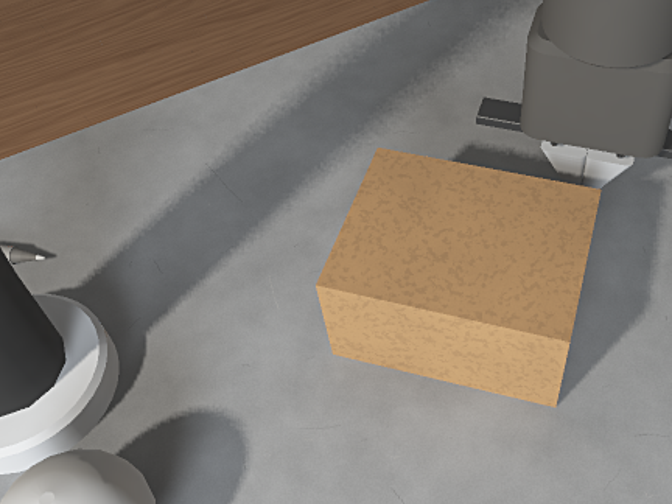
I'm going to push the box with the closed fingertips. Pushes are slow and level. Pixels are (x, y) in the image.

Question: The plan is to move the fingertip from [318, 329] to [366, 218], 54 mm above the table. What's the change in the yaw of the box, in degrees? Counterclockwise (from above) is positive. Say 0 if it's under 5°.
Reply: -32
